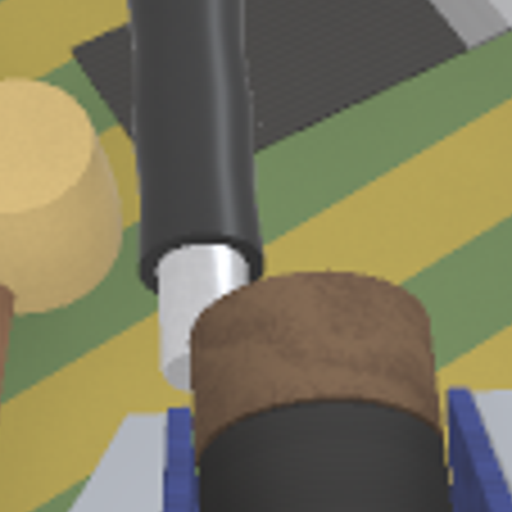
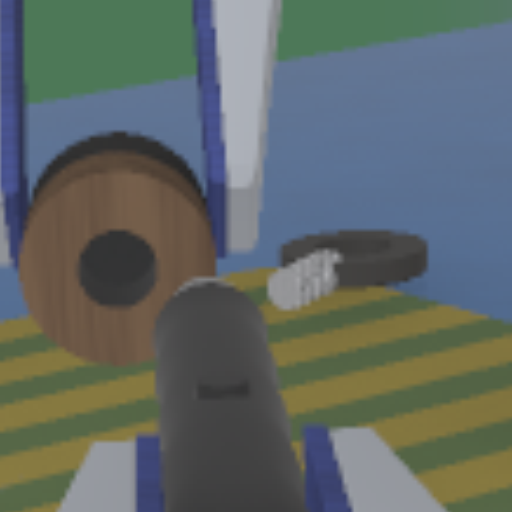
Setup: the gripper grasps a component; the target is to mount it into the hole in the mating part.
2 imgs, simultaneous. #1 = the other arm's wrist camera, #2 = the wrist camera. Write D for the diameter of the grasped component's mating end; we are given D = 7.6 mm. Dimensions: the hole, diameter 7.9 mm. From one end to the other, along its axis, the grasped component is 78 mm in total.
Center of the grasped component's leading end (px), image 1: (208, 371)
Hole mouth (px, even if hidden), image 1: (309, 335)
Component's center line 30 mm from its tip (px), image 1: (190, 81)
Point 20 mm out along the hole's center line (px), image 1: (291, 134)
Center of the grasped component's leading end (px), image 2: (206, 313)
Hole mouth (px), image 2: (117, 269)
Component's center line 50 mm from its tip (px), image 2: (229, 466)
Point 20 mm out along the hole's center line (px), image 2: (117, 318)
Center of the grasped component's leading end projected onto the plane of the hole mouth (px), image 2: (206, 313)
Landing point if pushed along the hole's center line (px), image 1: (208, 373)

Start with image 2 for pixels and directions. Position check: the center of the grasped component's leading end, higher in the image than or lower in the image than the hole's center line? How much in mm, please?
Lower, 4.3 mm

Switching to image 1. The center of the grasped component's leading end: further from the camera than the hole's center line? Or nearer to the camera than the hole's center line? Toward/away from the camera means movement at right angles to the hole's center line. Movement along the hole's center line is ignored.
Further

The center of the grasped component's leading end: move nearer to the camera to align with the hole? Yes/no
Yes
